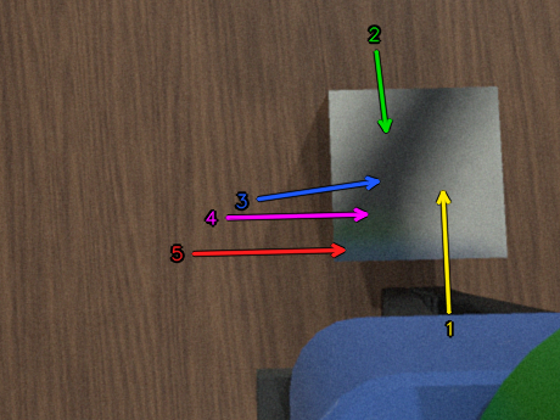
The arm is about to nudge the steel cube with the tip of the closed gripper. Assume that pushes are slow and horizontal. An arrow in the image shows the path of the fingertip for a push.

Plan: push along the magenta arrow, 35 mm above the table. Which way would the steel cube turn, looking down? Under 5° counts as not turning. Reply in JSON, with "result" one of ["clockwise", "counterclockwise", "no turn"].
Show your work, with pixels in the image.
The push goes from (227, 217) to (365, 214).
In the image, it goes mostly right.
The center of mass is at (400, 176). Projected to the push's height, it's at (406, 175).
The push's line passes below the center of mass.
Pushing right, below the center of mass, turns it counterclockwise.
Answer: {"result": "counterclockwise"}
